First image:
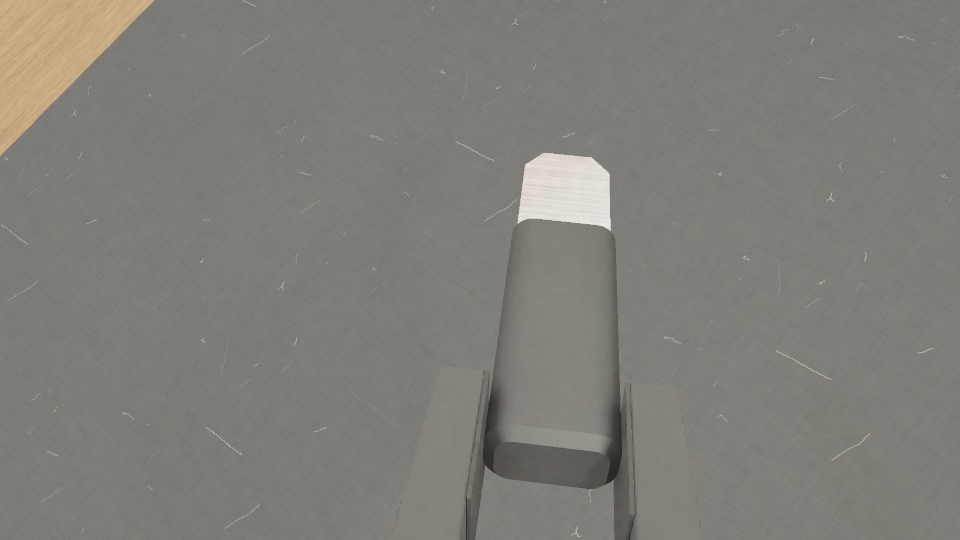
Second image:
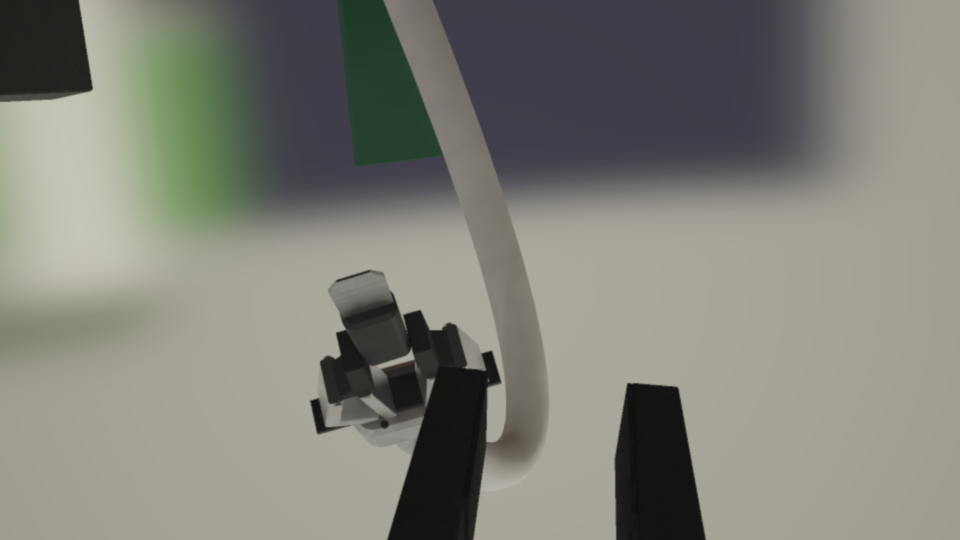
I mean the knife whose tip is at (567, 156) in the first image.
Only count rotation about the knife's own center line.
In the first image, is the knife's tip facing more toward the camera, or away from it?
away
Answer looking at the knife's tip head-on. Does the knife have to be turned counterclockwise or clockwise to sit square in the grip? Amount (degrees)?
clockwise, 2°
